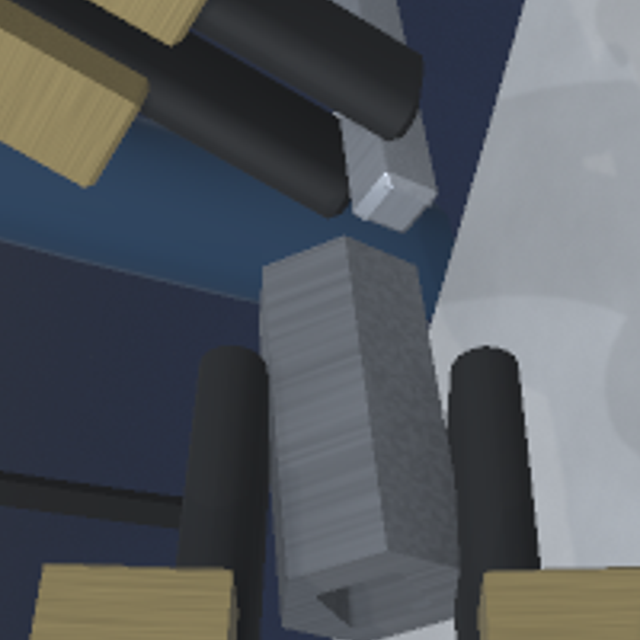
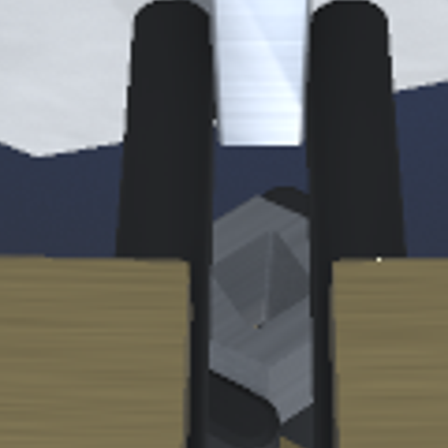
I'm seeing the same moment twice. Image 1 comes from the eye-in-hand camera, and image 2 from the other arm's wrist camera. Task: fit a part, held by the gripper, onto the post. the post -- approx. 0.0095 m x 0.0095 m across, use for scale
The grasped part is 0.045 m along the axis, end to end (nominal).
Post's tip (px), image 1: [396, 210]
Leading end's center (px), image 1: [336, 293]
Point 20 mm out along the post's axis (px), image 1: [414, 312]
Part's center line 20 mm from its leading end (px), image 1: [351, 419]
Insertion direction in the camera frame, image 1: [-0.10, -0.70, 0.70]
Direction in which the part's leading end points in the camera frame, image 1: [-0.10, -0.72, 0.68]
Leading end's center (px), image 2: [263, 278]
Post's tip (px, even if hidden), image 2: [260, 112]
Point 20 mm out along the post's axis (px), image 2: [260, 178]
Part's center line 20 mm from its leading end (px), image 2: [260, 321]
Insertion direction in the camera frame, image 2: [-0.01, -0.57, -0.82]
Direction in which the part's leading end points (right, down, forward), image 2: [0.01, -0.56, -0.83]
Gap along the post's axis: 21.9 mm
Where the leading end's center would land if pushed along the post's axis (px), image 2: [263, 217]
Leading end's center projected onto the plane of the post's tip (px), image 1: [323, 180]
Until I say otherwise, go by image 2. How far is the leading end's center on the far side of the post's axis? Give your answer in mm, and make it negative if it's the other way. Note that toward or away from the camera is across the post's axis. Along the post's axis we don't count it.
-12.7
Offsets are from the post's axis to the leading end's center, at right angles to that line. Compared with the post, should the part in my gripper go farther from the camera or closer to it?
It should go farther from the camera.
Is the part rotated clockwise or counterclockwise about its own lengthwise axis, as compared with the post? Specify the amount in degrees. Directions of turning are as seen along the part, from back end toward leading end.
34° clockwise
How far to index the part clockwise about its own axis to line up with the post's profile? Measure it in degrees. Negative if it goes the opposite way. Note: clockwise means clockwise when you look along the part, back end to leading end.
-34
